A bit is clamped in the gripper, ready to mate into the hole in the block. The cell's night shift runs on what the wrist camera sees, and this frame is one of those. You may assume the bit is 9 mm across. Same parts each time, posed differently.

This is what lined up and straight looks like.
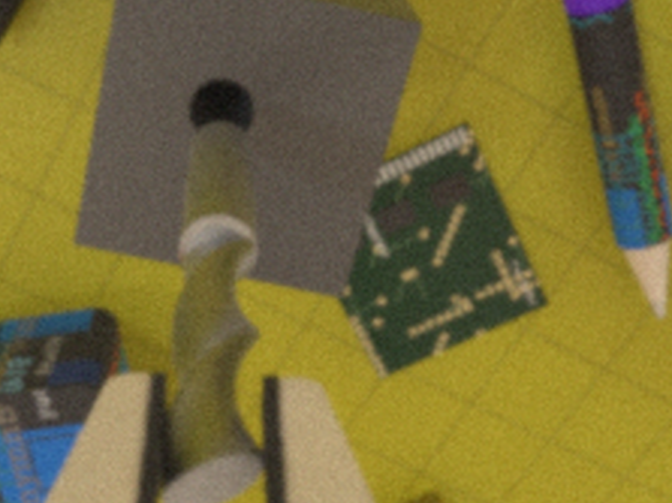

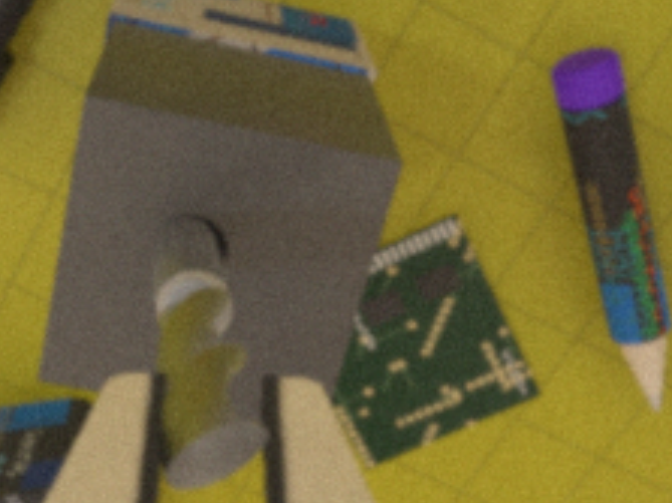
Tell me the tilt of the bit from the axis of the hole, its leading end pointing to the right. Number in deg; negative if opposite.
-3
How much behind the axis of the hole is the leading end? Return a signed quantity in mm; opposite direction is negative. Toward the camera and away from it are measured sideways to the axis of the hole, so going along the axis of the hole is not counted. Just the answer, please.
-1
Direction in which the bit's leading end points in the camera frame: [-0.06, -0.28, 0.96]

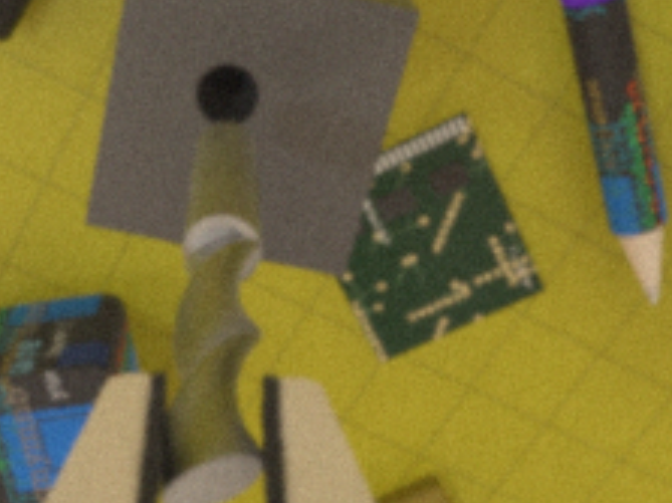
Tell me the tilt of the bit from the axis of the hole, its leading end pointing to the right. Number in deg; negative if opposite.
0
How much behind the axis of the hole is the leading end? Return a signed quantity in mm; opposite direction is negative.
0
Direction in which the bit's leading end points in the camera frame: [0.02, -0.46, 0.89]

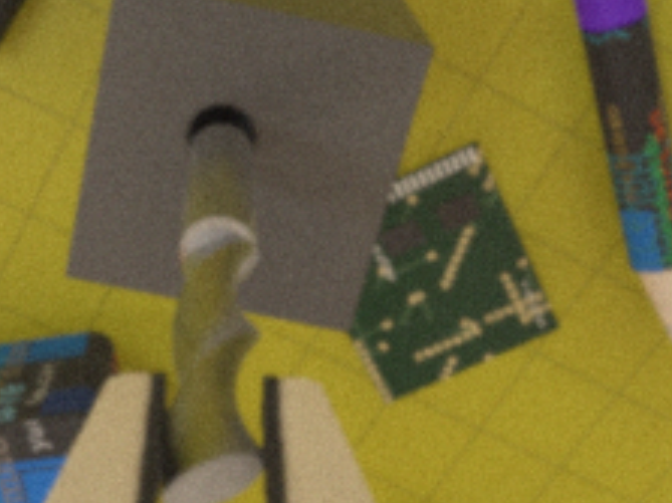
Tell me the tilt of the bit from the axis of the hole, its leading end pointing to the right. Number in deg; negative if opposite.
0
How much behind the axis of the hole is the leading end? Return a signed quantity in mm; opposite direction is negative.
0
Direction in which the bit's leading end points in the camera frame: [0.01, -0.46, 0.89]

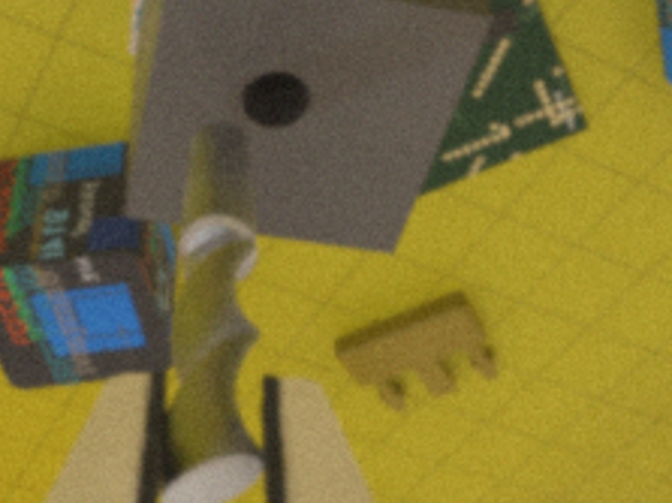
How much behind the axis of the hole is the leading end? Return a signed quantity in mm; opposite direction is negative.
-1
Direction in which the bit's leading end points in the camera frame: [0.01, -0.46, 0.89]
